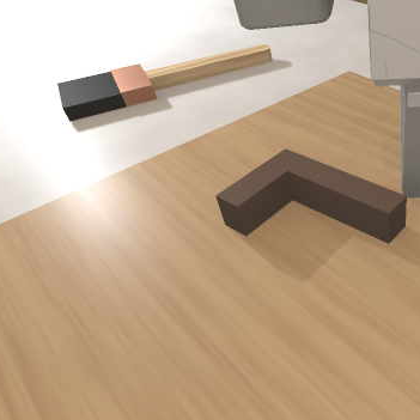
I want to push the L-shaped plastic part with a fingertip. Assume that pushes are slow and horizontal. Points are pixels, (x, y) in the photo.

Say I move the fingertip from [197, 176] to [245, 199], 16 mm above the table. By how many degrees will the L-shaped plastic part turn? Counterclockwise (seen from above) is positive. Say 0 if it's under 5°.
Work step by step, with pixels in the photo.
In the photo, it goes mostly right.
The center of mass is at [310, 194]. Projected to the push's height, it's at [309, 188].
The push's line passes below the center of mass.
Pushing right, below the center of mass, turns it counterclockwise.
Answer: 13
